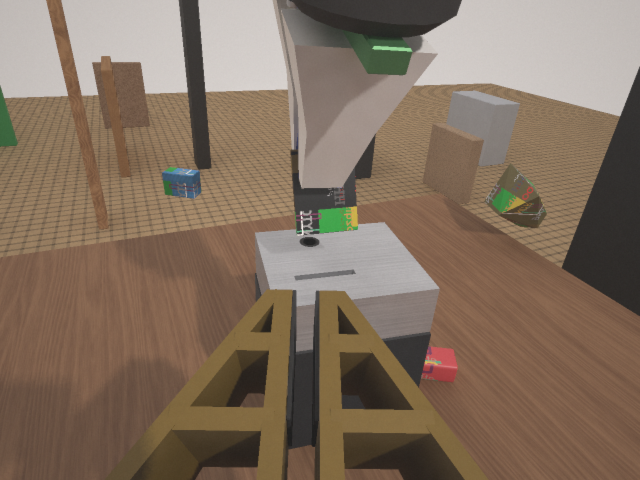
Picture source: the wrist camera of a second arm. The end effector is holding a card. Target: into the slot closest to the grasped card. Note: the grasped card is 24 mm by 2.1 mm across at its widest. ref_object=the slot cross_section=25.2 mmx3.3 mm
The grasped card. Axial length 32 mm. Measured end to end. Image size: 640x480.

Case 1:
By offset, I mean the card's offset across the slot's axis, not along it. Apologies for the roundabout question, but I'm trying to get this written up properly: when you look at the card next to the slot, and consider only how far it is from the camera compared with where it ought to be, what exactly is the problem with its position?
It's too far from the camera
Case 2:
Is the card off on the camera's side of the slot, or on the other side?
the other side
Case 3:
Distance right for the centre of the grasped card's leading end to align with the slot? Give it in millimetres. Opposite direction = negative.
+0.3
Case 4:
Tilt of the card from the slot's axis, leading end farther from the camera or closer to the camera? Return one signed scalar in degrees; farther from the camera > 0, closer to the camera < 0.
-19.7
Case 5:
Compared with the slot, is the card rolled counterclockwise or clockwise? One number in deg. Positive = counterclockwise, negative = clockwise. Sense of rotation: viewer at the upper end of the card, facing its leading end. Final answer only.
-2.0
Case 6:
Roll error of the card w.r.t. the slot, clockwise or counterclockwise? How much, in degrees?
clockwise, 2.0°
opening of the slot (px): (325, 274)
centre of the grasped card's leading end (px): (327, 232)
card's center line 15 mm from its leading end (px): (324, 193)
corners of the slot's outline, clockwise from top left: (293, 275), (353, 269), (356, 273), (295, 280)
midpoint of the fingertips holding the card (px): (315, 170)
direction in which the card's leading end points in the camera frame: [0.07, 0.98, 0.17]
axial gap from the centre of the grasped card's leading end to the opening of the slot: 18.6 mm
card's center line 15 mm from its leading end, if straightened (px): (329, 196)
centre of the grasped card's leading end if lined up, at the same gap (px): (328, 234)
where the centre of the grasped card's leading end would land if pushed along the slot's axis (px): (324, 272)
